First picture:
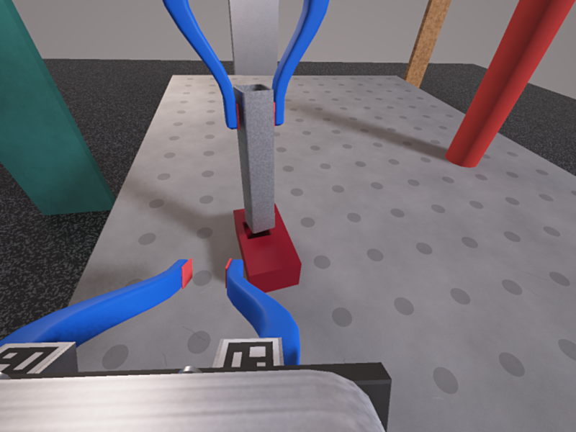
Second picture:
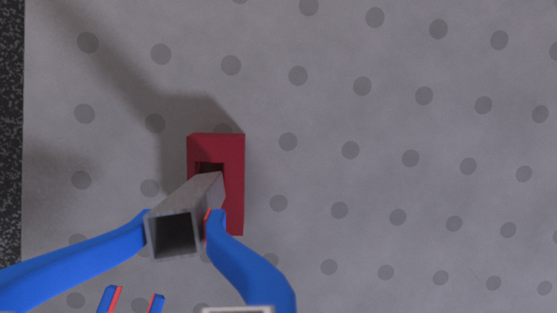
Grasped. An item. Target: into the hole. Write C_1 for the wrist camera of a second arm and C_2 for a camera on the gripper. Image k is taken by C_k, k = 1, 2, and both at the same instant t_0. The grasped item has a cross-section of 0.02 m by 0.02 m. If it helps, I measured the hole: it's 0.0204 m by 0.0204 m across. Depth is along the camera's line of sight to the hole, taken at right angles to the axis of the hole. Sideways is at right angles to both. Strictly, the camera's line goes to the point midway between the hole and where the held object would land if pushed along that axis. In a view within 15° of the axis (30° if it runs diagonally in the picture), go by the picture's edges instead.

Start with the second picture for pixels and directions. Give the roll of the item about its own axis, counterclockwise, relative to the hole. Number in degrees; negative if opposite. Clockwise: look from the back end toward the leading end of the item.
9
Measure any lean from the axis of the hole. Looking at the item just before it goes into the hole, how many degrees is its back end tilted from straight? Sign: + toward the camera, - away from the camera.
+5°
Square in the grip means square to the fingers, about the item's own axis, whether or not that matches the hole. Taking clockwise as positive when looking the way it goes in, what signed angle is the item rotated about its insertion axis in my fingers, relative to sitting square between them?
-9°
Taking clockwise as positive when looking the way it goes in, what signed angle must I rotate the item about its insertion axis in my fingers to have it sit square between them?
9°
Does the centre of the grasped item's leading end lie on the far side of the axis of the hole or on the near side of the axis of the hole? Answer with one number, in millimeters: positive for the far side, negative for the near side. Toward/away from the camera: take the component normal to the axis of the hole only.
4
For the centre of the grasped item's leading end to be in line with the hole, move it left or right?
left
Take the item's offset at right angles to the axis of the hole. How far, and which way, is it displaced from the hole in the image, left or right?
4 mm right
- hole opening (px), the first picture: (256, 228)
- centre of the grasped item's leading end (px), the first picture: (259, 223)
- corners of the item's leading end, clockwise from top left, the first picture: (245, 220), (266, 214), (275, 227), (253, 233)
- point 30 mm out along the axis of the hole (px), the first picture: (255, 202)
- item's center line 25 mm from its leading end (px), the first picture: (258, 199)
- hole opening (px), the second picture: (209, 176)
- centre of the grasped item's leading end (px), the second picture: (210, 186)
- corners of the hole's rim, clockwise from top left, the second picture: (195, 162), (222, 163), (222, 189), (195, 188)
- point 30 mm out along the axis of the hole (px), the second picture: (202, 186)
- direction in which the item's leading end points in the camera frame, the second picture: [-0.08, -0.08, 0.99]
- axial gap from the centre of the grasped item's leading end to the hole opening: 10 mm
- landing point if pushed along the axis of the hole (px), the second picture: (212, 182)
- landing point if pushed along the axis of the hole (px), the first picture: (260, 231)
